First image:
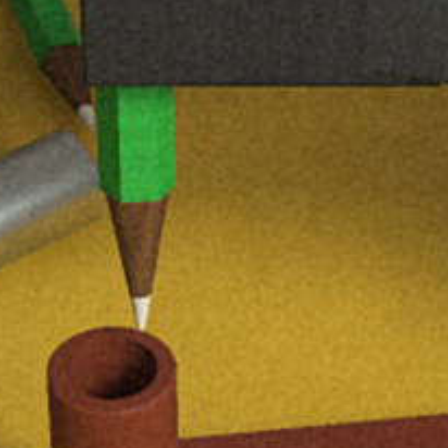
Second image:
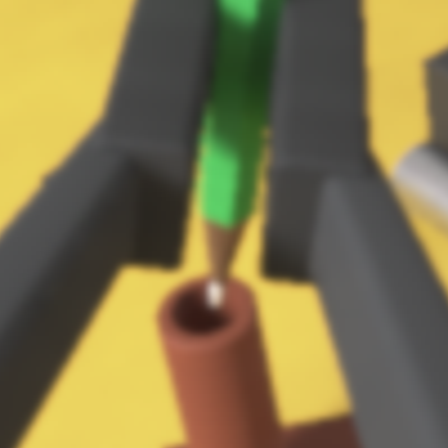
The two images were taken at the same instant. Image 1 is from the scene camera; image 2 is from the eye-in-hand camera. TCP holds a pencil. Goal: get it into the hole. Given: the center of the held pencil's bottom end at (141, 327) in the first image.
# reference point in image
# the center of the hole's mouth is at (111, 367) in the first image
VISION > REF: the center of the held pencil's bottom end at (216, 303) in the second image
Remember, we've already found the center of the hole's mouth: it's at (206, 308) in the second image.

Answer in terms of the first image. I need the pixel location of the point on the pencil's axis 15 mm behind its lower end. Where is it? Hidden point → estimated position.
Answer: (137, 207)
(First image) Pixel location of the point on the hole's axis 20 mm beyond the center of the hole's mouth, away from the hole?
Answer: (106, 232)
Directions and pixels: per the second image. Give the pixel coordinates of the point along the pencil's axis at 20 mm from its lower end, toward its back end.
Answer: (229, 190)
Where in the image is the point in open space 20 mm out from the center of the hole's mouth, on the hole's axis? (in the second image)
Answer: (182, 200)
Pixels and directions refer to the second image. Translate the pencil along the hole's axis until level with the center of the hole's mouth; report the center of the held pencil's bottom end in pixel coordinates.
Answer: (220, 324)
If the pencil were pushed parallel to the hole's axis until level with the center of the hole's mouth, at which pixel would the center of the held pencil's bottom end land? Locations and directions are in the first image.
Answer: (141, 354)
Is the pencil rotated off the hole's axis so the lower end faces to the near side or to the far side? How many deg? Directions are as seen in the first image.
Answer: 14° to the near side
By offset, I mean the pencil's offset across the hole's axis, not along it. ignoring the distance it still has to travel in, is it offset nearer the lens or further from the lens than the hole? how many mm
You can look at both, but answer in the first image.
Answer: further from the lens, 2.1 mm
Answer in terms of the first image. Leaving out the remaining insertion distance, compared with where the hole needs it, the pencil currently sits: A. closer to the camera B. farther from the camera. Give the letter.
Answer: B
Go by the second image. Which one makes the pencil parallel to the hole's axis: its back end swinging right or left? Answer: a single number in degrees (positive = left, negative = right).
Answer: 14
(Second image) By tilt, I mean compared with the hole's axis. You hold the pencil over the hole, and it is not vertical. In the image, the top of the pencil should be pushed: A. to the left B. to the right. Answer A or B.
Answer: A
